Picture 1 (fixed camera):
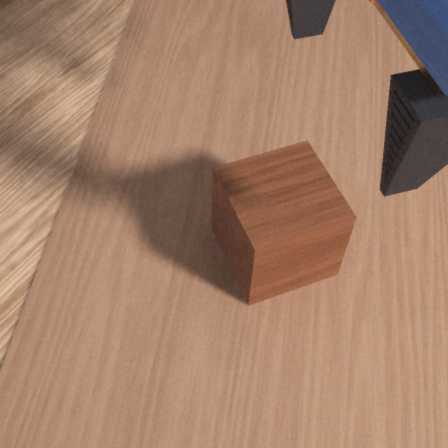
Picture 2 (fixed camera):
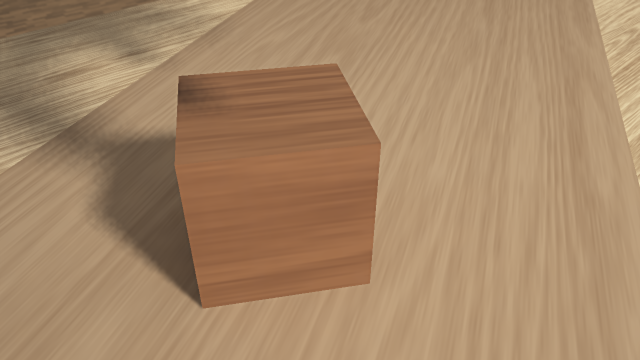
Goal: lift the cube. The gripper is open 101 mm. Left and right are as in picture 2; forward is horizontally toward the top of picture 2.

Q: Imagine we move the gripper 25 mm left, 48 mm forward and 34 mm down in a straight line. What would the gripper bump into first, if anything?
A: Nothing
